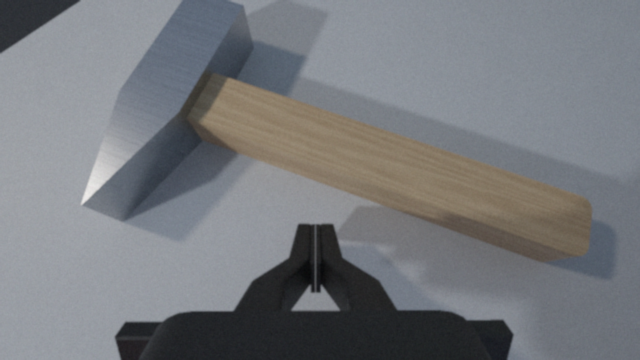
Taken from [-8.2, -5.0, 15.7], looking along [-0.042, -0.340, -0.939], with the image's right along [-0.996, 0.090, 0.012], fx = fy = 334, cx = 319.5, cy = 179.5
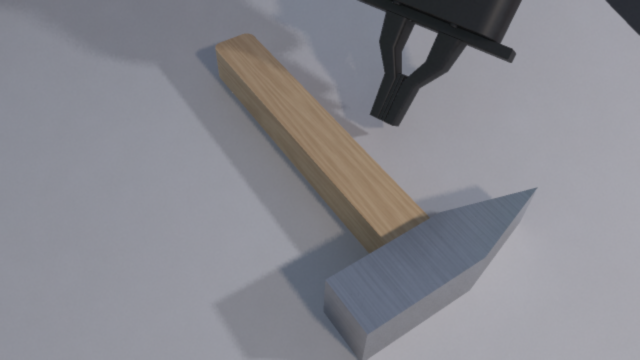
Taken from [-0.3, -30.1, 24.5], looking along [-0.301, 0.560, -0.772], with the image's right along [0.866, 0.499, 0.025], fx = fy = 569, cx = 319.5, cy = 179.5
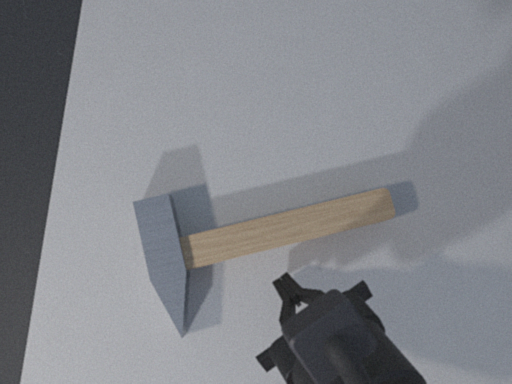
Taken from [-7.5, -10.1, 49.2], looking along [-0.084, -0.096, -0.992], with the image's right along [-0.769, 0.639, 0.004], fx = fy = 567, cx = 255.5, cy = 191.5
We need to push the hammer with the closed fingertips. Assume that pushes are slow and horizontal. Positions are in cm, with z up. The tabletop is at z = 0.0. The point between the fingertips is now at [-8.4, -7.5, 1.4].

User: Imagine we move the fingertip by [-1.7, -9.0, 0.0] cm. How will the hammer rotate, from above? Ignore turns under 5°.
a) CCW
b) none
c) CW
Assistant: a

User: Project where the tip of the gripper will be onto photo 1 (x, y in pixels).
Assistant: [334, 62]

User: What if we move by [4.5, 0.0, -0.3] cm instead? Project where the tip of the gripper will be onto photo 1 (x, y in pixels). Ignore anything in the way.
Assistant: [211, 247]

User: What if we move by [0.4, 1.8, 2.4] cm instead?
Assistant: [307, 277]
